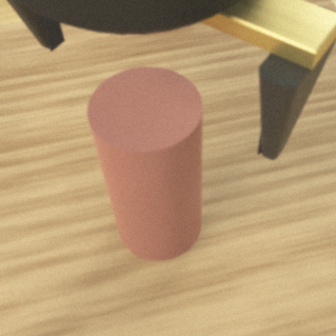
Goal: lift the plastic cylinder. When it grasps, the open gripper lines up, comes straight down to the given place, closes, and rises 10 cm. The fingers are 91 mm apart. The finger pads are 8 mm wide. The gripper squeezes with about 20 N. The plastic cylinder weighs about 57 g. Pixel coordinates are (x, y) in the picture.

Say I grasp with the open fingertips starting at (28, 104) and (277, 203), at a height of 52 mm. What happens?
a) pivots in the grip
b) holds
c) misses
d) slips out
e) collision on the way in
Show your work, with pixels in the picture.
Way in: clear.
The fingers overlap it by 17 mm from their tips.
Width at the pads: 33 mm
Once gripped, the pads press on it head-on.
Weight: about 57 g
Center of mass: (153, 174), 4 mm horizontally from the middle of where it's gripped
The pads can hold that.
Answer: b
